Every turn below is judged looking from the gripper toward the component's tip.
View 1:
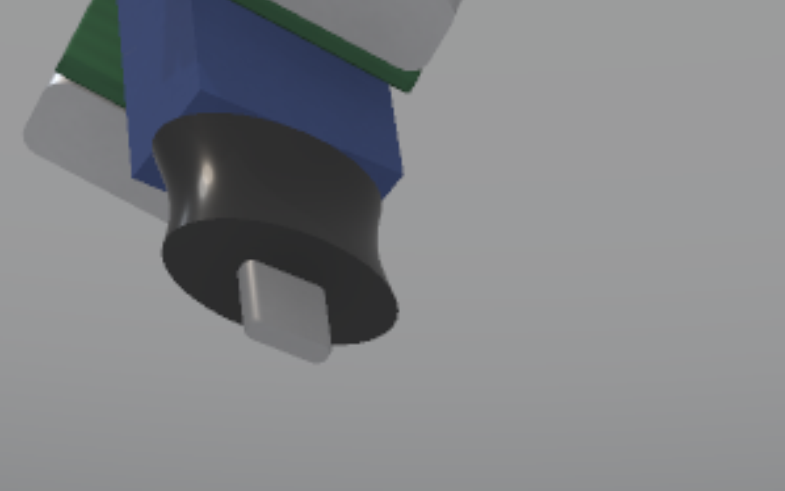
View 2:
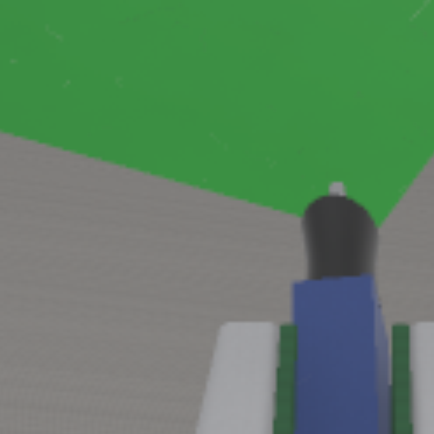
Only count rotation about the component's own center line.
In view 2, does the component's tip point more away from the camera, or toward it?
Away

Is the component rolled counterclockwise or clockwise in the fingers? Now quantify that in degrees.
7° counterclockwise

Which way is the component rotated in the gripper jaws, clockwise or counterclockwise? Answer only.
Counterclockwise
